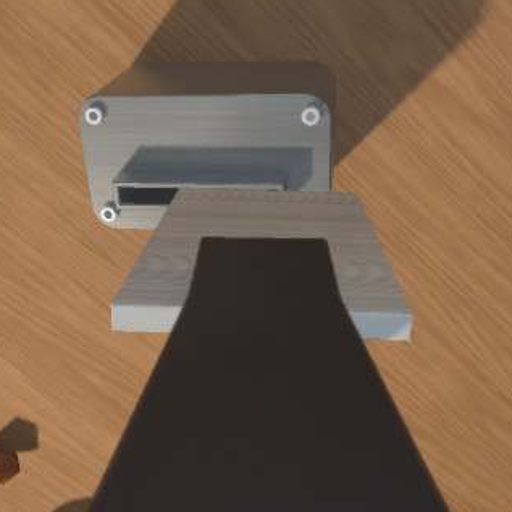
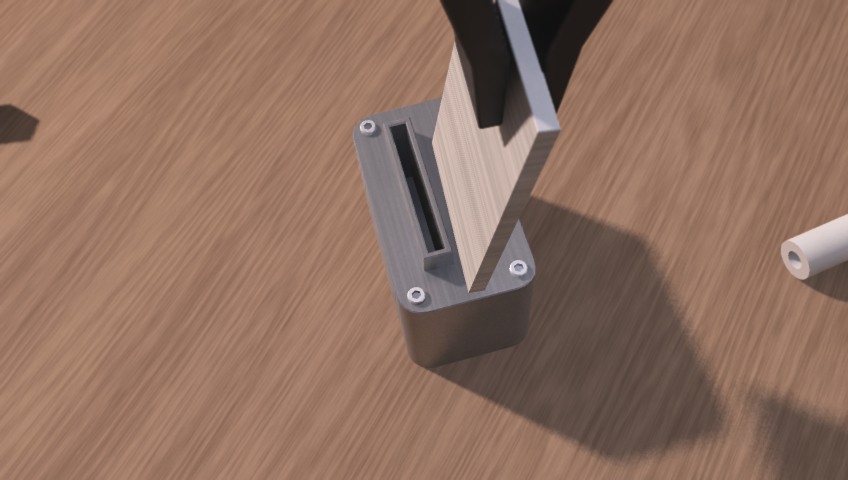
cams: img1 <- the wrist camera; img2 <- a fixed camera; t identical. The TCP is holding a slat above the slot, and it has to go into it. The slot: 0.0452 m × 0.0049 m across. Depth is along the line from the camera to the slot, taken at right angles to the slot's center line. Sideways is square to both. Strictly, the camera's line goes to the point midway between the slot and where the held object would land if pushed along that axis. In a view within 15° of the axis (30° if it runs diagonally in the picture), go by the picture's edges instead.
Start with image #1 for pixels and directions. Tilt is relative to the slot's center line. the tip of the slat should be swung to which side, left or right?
right
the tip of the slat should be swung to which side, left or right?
right
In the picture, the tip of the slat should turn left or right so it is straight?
right
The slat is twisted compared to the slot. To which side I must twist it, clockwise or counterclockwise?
Counterclockwise
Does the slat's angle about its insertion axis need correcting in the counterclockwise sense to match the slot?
Yes.
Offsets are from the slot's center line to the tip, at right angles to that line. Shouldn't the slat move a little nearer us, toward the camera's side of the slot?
No
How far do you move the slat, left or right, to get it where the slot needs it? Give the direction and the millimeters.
17 mm left
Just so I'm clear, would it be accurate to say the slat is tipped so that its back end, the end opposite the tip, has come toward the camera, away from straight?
Yes
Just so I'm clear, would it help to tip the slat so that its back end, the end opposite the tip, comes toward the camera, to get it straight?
No
